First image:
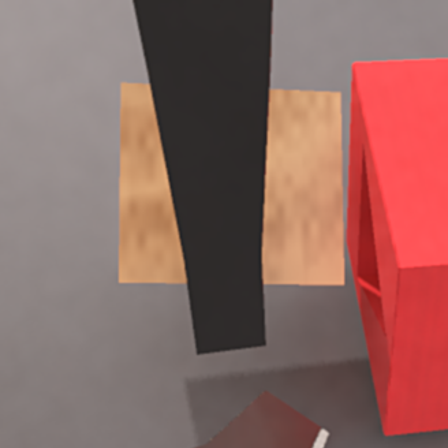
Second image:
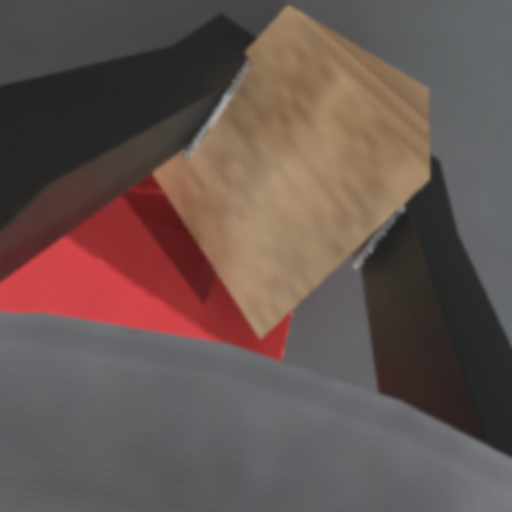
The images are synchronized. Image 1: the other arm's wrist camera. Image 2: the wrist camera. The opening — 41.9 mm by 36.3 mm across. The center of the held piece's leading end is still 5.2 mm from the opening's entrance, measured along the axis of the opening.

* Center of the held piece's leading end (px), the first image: (337, 203)
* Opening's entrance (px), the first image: (368, 251)
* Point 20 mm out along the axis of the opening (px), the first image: (275, 258)
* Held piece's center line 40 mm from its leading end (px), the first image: (148, 199)
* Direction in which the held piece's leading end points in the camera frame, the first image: [0.98, 0.00, 0.19]
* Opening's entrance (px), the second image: (181, 213)
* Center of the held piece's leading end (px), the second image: (236, 235)
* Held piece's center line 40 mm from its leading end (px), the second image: (366, 104)
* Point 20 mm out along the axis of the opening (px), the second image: (236, 143)
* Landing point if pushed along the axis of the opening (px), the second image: (222, 253)
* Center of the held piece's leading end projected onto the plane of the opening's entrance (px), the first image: (360, 202)
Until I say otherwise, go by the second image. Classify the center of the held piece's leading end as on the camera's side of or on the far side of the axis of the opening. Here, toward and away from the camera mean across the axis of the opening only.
Camera's side
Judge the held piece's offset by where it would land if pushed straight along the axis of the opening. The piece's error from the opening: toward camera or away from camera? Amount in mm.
Toward camera, 2.2 mm.
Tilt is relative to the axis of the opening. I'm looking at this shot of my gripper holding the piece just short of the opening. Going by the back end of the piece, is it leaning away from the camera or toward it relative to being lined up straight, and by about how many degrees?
Toward the camera, 3°
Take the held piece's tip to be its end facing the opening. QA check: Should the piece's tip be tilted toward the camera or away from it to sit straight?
The tip should be tilted 3° toward the camera.
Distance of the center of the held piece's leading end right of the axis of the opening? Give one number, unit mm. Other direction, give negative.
11.8
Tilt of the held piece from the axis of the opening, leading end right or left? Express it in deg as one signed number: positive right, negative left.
-5
